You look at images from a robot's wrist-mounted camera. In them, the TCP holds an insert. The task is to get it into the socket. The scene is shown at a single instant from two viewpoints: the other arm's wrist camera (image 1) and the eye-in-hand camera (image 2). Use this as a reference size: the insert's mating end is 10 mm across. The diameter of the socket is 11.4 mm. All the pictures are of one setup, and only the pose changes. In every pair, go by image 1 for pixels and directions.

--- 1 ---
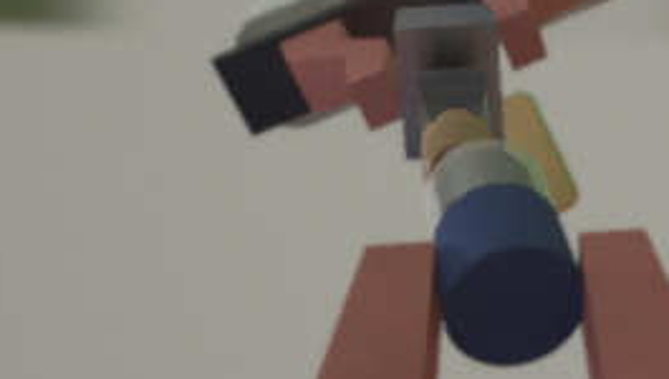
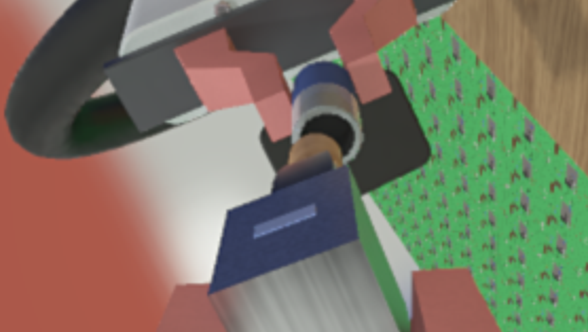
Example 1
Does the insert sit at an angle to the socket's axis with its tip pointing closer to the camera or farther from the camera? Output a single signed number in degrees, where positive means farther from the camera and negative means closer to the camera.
-9
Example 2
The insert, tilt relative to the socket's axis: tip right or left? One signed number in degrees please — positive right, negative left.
-2
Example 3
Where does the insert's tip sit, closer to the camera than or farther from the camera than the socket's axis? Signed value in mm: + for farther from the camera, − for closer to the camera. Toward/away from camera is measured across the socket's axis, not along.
1.1
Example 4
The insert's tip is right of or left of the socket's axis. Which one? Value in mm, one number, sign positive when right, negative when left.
-2.4
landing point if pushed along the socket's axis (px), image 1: [467, 203]

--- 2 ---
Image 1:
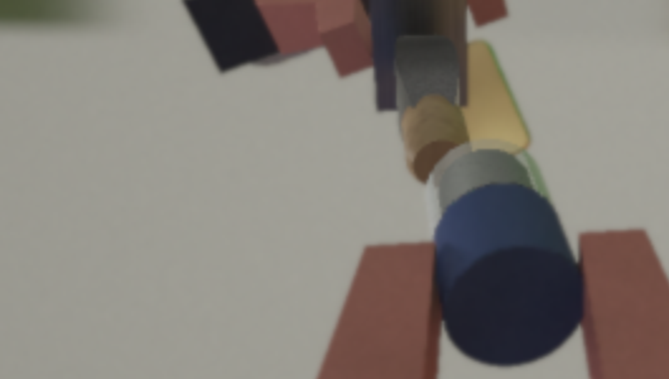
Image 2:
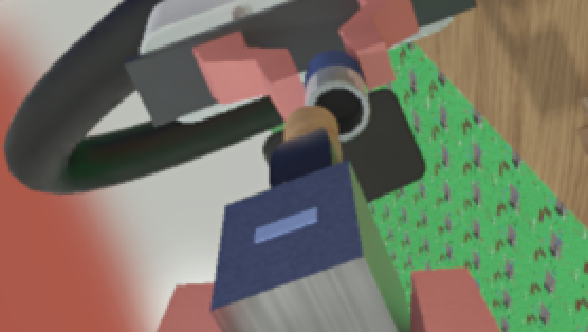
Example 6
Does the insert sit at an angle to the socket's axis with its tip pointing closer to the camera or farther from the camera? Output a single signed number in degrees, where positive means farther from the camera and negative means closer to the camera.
3
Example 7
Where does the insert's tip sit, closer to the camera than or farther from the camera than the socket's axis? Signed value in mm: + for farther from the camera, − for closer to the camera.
7.1
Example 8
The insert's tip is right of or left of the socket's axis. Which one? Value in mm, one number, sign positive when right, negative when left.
-4.9
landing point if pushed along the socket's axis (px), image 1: [456, 248]

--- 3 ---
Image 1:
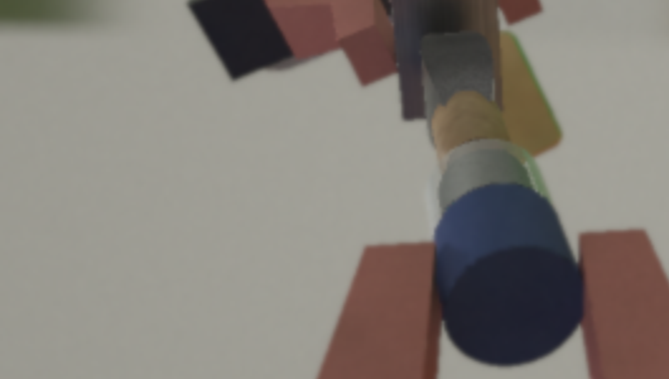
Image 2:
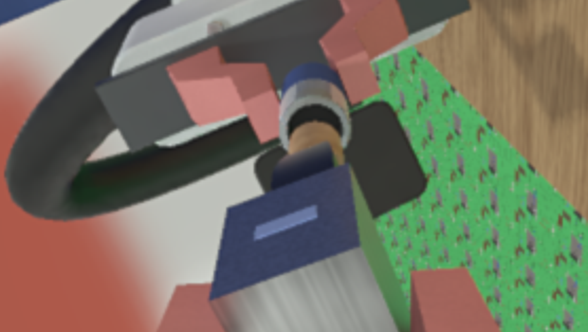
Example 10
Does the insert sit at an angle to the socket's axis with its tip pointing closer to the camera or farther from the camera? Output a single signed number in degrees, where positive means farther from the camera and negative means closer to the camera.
0
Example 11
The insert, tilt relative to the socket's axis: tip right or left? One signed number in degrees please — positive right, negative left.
0
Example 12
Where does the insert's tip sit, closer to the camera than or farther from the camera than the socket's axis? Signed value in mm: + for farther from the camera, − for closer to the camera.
0.0
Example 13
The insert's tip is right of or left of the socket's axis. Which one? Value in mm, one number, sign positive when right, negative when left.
0.0
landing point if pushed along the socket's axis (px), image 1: [485, 190]

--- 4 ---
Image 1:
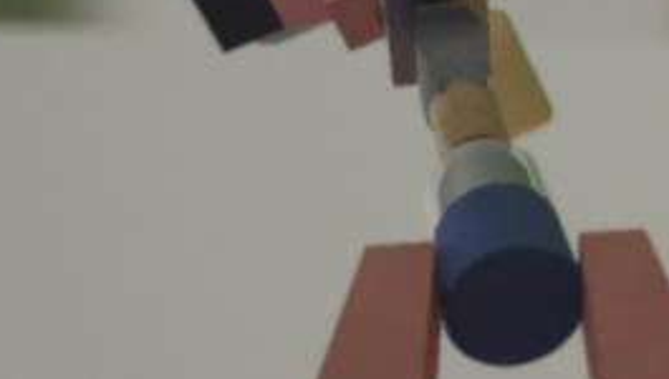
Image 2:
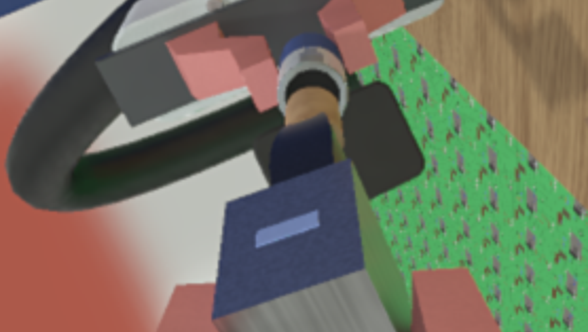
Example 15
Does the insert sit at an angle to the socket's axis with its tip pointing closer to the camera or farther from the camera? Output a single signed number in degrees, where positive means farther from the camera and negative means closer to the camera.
8
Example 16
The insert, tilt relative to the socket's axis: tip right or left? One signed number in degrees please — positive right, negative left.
1
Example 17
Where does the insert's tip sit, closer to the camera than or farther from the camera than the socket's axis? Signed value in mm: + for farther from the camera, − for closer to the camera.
1.9
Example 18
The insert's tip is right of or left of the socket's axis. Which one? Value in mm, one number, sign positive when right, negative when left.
0.2
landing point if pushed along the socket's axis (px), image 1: [490, 203]
